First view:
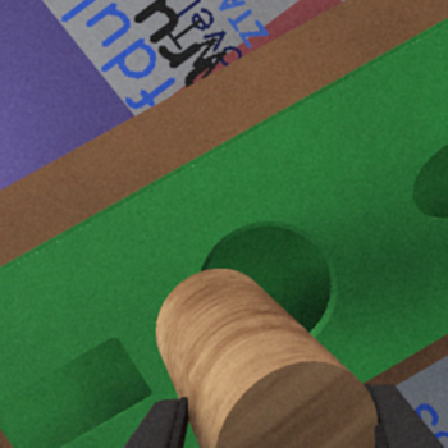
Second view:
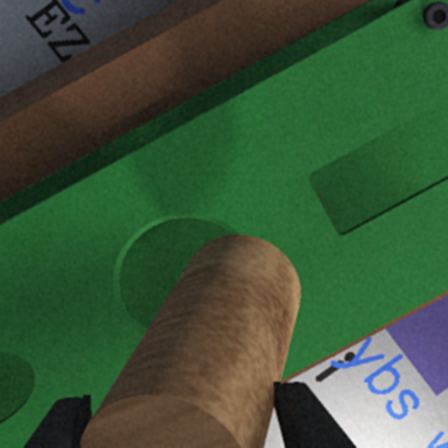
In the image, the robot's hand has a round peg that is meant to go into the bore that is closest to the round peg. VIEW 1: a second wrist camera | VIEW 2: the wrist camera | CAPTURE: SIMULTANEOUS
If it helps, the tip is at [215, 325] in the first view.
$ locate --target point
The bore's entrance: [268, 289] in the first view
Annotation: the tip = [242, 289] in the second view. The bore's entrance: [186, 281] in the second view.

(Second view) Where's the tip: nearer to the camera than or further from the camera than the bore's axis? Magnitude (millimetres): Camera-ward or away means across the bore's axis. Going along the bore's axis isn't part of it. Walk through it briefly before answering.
The second view: tip at [242, 289], bore at [186, 281]
The first view: tip at [215, 325], bore at [268, 289]
Let g be the gap along the axis, d the offset away from the second view's camera, and s the offset to the right in the second view
s ≈ 11.8 mm
In the second view it looks 2.4 mm out along the axis: 0.43 g + 0.9 d - 0.07 s = 2.4
In the first view it looks 7.2 mm out along the axis: 0.3 g - 0.95 d + 0.12 s = 7.2
Solving: g = 12.2 mm, d = -2.2 mm
=> nearer, 2.2 mm

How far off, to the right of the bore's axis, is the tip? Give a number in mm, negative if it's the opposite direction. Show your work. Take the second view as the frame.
Tip at [242, 289], bore at [186, 281]
Gap along the axis ≈ 12.1 mm
Pushed straight in, it lands at [236, 264]
Its miss has a component of 52.5 px to the right
Scale that way ≈ 4.43 px/mm
Offset = 52.5 / 4.43 = 11.9 mm
=> 11.9

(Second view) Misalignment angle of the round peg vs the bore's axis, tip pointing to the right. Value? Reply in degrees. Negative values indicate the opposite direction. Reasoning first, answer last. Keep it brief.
Tip at [242, 289]
30 mm back along its center line: [207, 370]
If it were straight, that would be at [259, 369]
The difference has a component of 51.4 px to the left
At about 5.9 px/mm, that's 51.4 / 5.9 = 8.7 mm
Its back end leans asin(8.7 / 30) = 17° that way, so its tip points to the right
=> 17
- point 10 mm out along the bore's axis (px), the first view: [268, 303]
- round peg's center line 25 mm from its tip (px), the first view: [245, 368]
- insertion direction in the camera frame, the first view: [-0.11, -0.09, 0.99]
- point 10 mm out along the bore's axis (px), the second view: [187, 302]
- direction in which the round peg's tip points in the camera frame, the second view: [0.18, -0.25, 0.95]
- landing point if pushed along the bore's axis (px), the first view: [218, 306]

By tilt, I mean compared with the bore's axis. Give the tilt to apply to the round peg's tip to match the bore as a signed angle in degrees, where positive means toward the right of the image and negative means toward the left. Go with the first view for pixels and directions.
+17°

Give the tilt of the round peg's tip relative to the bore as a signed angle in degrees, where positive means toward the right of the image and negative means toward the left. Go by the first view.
-17°

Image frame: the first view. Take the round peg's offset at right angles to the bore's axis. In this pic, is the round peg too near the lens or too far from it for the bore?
Too far

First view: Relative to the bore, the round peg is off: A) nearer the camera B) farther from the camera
B
